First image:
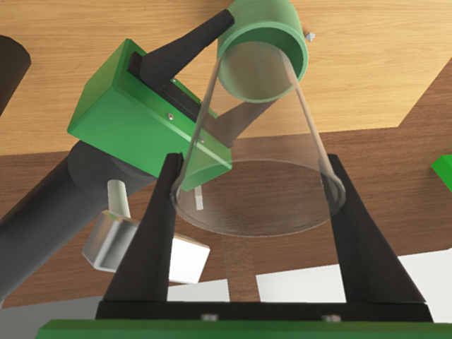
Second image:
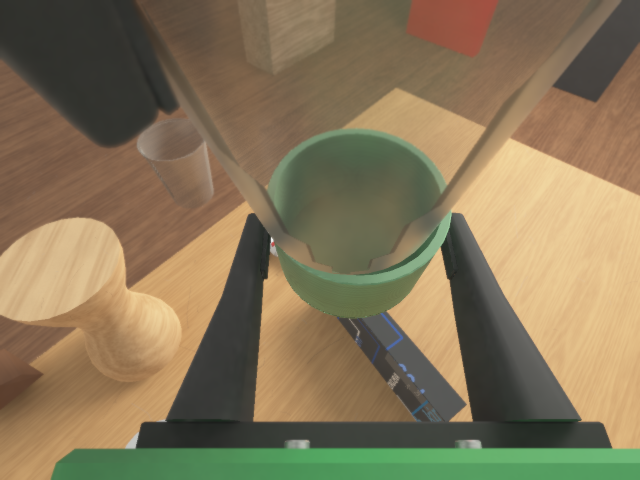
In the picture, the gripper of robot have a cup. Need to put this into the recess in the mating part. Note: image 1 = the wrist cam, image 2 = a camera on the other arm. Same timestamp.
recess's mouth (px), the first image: (261,68)
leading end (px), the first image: (251,81)
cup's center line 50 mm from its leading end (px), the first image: (253,141)
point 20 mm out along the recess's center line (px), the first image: (263,88)
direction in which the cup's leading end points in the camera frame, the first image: [0.04, -0.83, 0.56]
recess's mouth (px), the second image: (357,197)
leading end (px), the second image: (348,190)
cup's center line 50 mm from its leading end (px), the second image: (353,12)
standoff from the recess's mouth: 12.2 mm
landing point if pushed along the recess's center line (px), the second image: (346,212)
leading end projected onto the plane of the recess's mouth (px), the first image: (250,69)
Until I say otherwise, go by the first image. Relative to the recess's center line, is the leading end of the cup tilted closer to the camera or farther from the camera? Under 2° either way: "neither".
neither
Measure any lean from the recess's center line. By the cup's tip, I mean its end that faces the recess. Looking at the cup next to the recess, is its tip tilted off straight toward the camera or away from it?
Its tip is tilted off away from the camera.
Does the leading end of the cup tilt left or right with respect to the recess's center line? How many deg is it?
right, 1°
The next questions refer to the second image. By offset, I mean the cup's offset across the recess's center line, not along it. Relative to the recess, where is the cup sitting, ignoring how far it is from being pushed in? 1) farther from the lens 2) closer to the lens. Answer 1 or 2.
2
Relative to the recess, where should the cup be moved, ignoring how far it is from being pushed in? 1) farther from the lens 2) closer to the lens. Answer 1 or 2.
1
